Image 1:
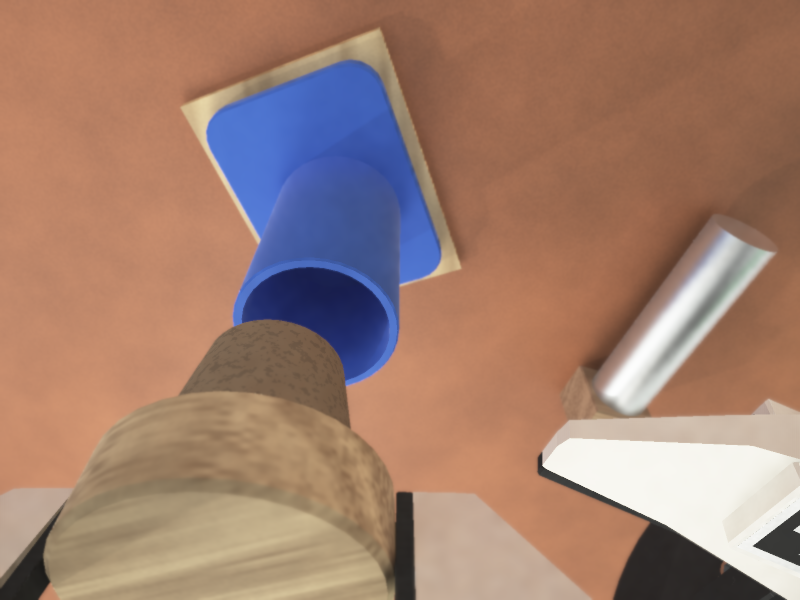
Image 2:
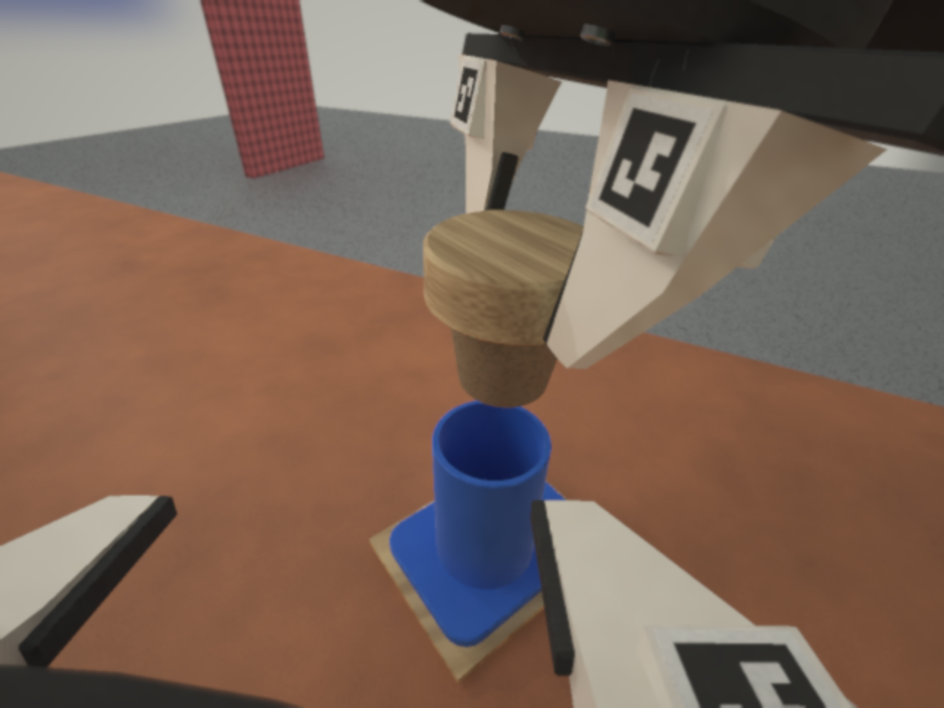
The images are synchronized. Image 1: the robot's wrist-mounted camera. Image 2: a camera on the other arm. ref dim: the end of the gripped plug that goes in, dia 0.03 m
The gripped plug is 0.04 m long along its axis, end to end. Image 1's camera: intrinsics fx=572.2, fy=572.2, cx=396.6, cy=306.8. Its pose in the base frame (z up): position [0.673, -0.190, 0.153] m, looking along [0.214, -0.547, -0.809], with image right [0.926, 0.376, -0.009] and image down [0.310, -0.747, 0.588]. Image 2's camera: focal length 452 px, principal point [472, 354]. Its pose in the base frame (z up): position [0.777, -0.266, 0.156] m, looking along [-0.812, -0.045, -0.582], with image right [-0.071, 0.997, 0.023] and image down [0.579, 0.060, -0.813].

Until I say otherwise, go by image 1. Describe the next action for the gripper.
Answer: Move the gripped plug 5.6 mm to the right and 2.7 mm away from the viewer. Then push it straight in.
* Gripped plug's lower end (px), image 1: [275, 374]
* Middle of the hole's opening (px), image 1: [316, 329]
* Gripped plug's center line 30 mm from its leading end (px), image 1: [240, 524]
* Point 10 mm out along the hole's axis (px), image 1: [309, 361]
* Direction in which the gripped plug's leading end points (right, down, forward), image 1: [-0.01, -0.58, 0.81]
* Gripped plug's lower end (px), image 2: [502, 377]
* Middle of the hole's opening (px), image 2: [491, 438]
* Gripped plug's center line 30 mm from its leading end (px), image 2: [513, 279]
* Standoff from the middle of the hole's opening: 18.1 mm
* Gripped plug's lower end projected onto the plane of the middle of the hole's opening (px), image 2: [499, 424]
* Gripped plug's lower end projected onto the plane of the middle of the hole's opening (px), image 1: [291, 313]
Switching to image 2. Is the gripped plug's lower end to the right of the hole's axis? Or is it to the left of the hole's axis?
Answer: Right
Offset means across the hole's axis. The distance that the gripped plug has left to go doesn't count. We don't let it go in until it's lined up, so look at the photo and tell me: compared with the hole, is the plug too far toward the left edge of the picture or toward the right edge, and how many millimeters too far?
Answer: Toward the right edge, 1.9 mm
